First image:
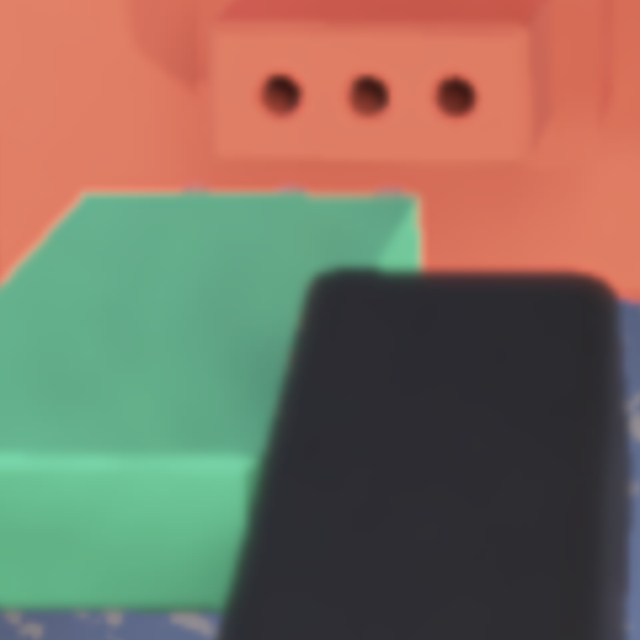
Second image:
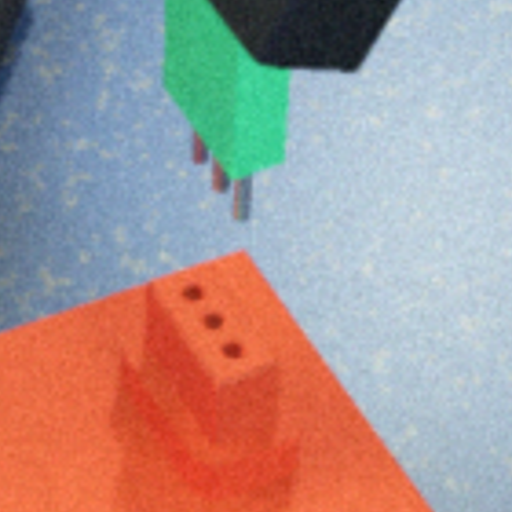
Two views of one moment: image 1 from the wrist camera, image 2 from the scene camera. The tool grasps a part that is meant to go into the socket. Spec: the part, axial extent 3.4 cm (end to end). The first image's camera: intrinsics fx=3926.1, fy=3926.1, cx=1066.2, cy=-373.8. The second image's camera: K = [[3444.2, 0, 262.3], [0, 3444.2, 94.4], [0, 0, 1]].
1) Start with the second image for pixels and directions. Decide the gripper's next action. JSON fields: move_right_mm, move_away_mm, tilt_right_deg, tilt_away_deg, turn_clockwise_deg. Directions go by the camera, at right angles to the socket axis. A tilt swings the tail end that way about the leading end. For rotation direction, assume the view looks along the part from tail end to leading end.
{"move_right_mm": -0.1, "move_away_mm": -0.1, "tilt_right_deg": 0, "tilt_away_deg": 0, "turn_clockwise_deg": 0}
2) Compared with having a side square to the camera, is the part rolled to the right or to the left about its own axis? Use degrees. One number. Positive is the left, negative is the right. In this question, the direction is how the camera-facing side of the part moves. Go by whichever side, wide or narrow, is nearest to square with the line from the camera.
-29
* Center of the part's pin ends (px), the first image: [292, 202]
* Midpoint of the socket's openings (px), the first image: [367, 97]
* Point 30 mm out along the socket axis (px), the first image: [199, 328]
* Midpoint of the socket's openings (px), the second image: [213, 320]
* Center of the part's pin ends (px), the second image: [220, 187]
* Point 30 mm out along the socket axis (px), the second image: [226, 42]
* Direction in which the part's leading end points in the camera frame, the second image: [-0.04, 0.73, 0.68]
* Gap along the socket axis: 14.9 mm
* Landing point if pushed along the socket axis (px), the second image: [214, 319]
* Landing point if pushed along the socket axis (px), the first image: [367, 99]
